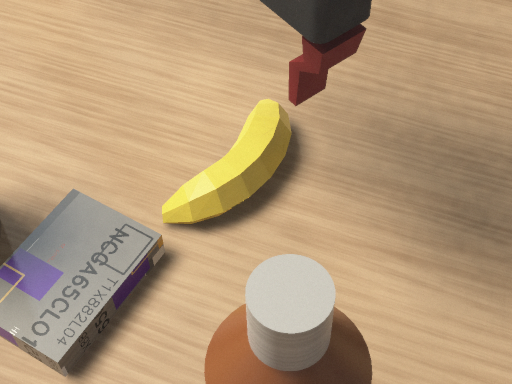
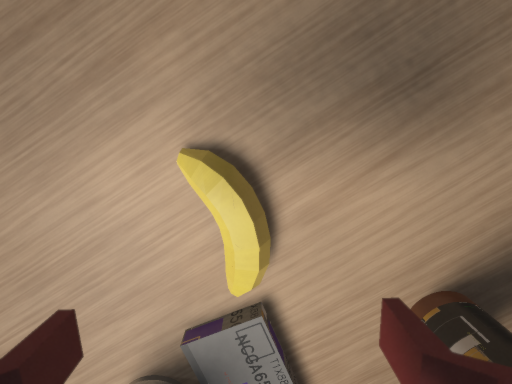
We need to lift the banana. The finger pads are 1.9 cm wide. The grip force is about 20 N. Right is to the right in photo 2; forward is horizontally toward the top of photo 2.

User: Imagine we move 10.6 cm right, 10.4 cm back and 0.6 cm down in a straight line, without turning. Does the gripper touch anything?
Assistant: Yes.
